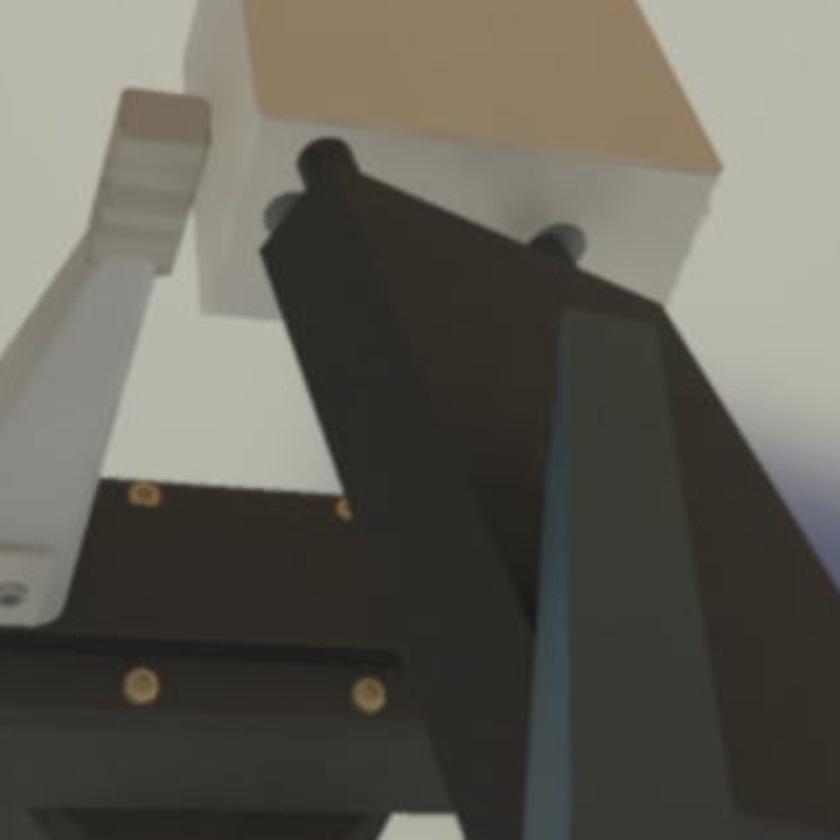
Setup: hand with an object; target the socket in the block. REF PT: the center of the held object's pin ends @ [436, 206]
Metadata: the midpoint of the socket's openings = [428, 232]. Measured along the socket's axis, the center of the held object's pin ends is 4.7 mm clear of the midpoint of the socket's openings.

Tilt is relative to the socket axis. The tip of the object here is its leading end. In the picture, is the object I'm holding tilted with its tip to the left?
Yes
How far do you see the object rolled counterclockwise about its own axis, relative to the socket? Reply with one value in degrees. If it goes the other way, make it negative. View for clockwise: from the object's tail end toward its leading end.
-22
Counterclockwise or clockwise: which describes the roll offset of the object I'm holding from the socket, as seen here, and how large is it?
Clockwise, 22°.
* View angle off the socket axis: 39°
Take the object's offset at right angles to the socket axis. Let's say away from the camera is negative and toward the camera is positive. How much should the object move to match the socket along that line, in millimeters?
-6.9 mm
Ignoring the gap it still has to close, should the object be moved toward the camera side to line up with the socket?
No
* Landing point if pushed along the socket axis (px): [429, 180]
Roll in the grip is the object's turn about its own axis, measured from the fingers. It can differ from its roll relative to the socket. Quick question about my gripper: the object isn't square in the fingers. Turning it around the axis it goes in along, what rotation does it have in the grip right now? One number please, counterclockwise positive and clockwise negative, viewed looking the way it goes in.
-28°
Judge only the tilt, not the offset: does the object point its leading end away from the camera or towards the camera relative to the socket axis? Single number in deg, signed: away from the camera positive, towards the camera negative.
-4
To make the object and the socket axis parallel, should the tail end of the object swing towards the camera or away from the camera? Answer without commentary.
Towards
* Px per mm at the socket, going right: 9.0
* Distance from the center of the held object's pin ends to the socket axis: 7.0 mm
